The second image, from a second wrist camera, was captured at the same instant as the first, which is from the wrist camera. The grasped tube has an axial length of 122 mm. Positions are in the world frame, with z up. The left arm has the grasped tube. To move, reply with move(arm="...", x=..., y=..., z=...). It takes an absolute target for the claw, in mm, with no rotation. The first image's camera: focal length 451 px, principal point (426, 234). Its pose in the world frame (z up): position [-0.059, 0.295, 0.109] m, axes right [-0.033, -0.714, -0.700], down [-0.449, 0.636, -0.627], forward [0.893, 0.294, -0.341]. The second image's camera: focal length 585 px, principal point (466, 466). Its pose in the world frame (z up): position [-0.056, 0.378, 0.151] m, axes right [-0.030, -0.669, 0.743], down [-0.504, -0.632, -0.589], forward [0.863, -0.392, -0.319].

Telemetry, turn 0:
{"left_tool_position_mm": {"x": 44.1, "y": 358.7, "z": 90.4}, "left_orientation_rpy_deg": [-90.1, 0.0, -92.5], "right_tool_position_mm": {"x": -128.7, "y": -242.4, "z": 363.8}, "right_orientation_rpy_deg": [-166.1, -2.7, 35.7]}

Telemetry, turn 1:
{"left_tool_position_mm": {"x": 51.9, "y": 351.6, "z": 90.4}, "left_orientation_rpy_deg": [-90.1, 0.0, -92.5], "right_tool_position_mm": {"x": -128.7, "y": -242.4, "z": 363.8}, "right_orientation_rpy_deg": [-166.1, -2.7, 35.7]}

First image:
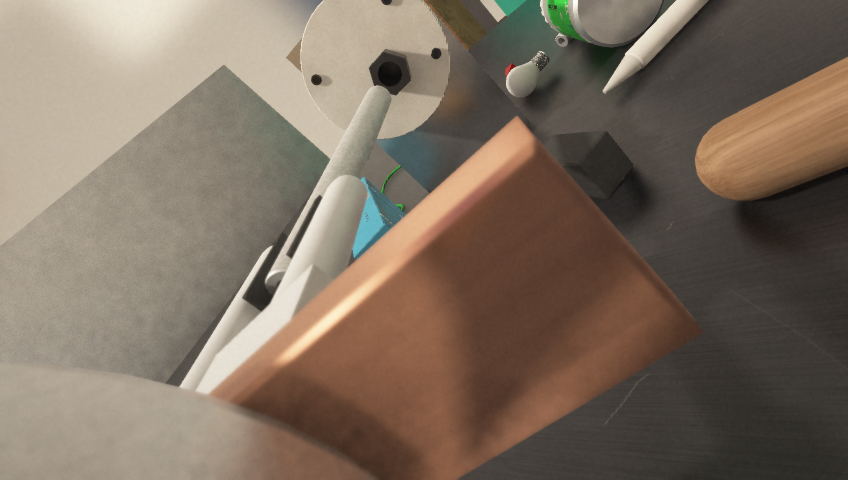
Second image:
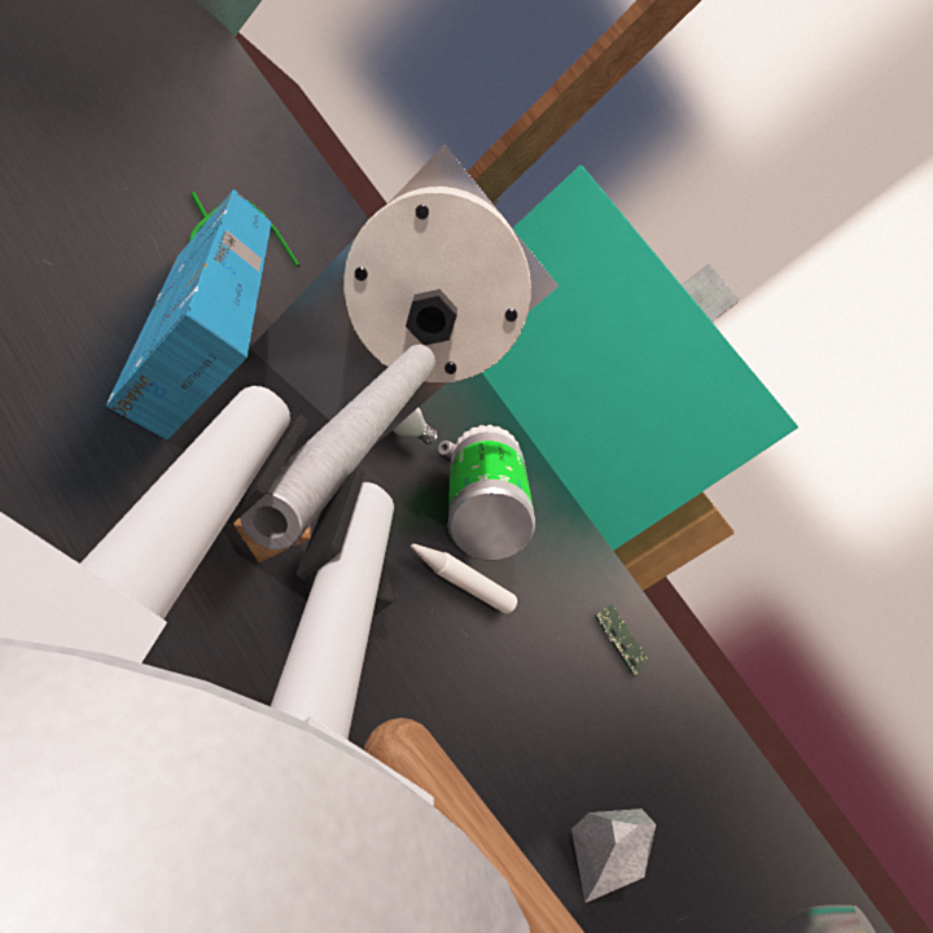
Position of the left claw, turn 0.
{"x": 44.1, "y": 358.7, "z": 90.4}
